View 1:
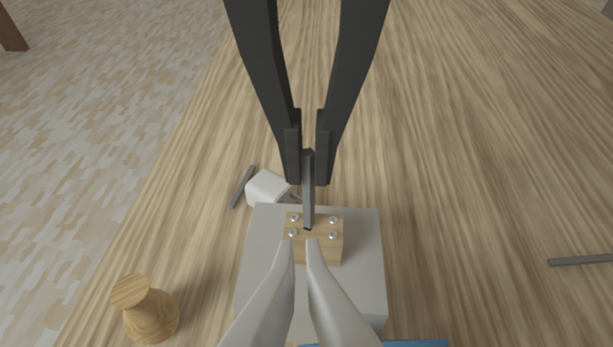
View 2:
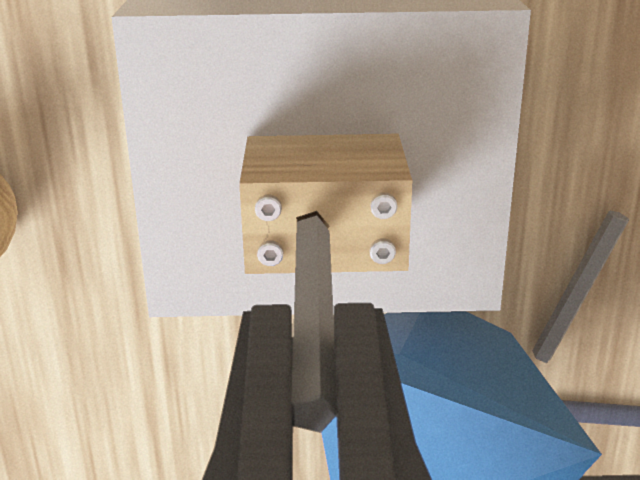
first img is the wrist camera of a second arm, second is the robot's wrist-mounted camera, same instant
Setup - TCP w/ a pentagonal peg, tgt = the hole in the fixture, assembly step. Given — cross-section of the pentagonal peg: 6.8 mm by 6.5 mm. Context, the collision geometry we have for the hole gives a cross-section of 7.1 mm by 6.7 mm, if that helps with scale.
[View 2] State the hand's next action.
It's lined up and straight, so guide it straight in.
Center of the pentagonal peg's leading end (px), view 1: [308, 224]
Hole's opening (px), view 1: [308, 226]
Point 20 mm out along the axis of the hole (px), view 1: [308, 204]
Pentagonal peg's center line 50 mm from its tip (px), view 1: [307, 161]
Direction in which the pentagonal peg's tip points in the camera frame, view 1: [0.01, 0.69, 0.72]
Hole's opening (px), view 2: [311, 226]
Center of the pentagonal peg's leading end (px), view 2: [311, 230]
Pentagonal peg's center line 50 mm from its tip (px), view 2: [312, 387]
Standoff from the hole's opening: 1.8 mm
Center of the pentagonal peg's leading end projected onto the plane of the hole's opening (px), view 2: [311, 226]
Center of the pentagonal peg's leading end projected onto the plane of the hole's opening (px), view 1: [308, 226]

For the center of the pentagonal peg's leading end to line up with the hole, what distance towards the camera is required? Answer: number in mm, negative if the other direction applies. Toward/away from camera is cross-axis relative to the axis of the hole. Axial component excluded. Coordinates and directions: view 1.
0.1

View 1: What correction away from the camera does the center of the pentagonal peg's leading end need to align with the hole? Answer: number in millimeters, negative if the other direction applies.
-0.1
